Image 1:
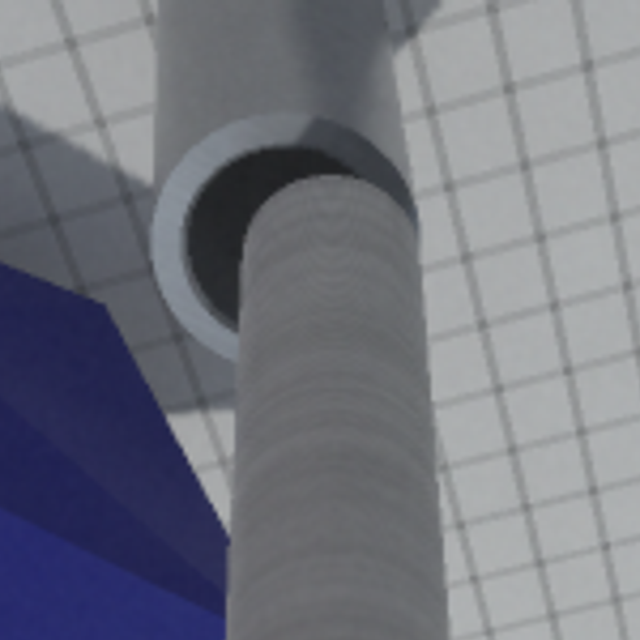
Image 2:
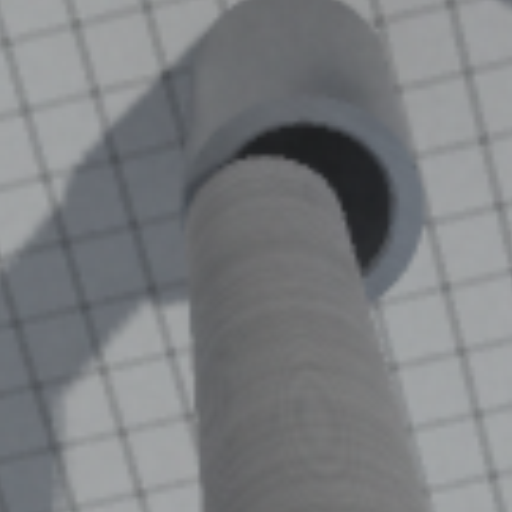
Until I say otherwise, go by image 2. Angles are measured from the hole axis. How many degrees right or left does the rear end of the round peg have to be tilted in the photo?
2° left.

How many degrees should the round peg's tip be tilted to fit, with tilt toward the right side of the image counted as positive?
2°

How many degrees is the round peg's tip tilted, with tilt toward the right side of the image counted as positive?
-2°

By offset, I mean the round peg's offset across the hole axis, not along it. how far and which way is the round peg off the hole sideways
4 mm left
